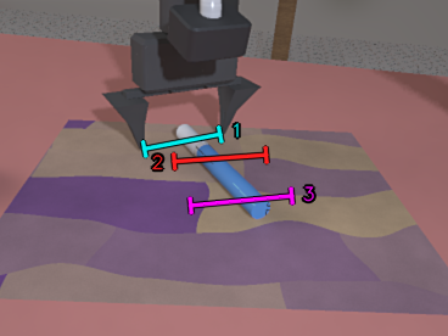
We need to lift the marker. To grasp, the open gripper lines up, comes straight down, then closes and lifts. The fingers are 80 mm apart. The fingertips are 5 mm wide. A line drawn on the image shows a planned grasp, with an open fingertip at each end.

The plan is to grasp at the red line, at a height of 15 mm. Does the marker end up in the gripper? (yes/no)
no
